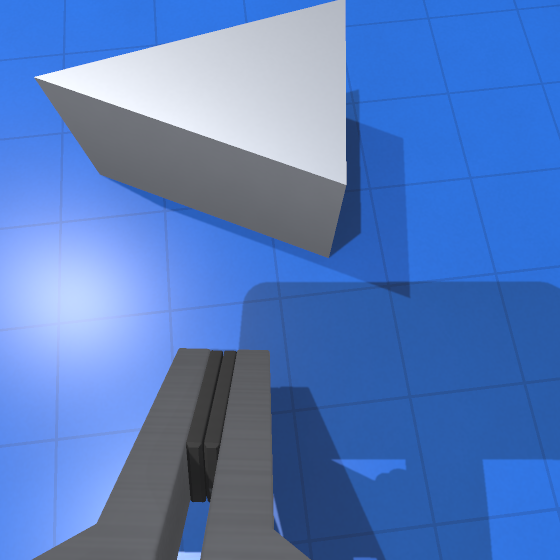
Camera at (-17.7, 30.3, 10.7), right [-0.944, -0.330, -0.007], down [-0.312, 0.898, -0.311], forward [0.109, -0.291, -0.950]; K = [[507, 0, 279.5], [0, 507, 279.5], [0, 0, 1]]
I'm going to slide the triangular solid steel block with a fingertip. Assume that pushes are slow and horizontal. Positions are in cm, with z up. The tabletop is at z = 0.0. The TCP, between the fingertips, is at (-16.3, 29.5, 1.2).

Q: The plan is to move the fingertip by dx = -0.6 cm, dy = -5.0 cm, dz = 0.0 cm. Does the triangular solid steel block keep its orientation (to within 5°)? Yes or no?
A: No

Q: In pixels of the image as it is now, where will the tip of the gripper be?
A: (334, 159)

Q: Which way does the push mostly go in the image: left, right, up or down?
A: up

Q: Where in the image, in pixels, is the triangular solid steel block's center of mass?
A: (247, 138)
